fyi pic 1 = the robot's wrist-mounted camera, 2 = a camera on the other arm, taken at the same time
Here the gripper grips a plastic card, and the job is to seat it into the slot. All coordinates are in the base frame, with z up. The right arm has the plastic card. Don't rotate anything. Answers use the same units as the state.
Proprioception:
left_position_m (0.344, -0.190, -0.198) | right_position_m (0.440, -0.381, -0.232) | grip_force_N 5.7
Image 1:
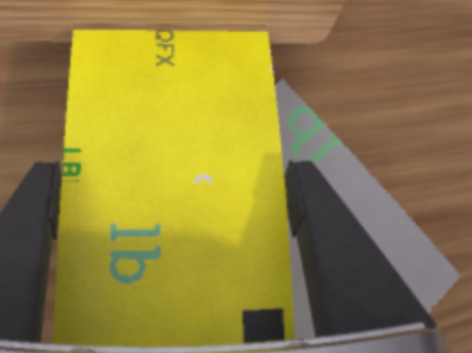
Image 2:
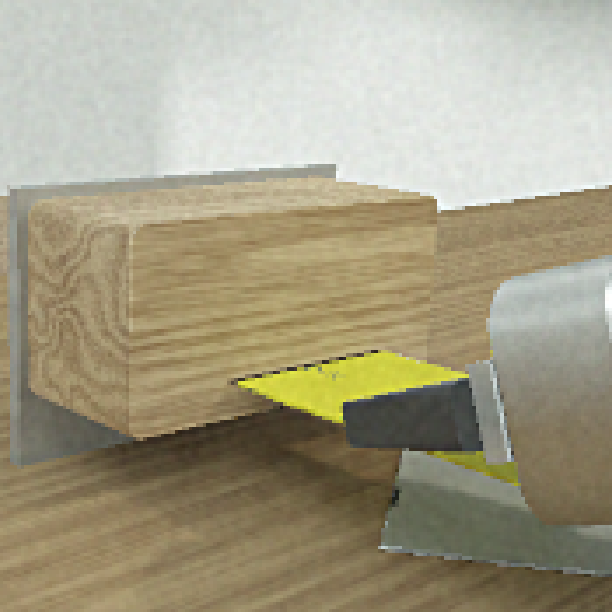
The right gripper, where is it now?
(0.440, -0.381, -0.232)
